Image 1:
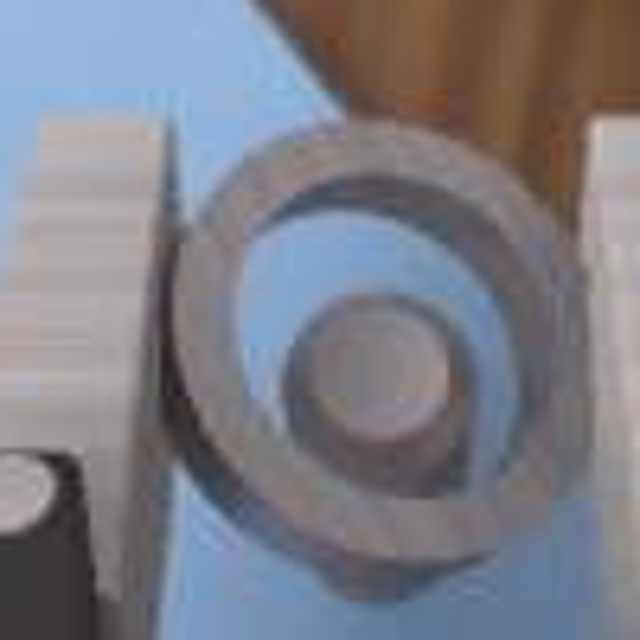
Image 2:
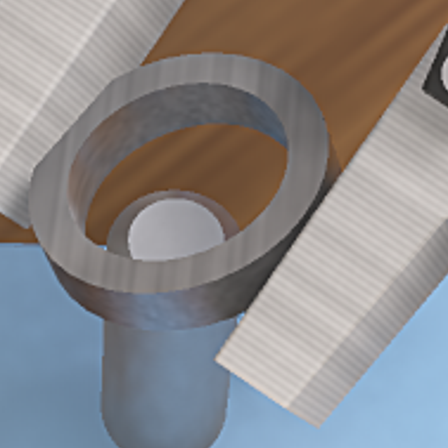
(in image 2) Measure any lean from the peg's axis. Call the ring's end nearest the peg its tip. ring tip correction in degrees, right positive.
-18

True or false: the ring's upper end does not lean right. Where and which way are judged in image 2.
true

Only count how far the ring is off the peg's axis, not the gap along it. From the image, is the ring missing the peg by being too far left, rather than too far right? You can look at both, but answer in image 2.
No

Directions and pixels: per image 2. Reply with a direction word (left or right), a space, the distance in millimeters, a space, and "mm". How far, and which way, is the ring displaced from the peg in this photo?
right 1 mm

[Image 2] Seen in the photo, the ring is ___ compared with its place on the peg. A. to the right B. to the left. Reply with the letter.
A

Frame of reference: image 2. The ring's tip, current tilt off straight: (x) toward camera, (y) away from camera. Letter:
x
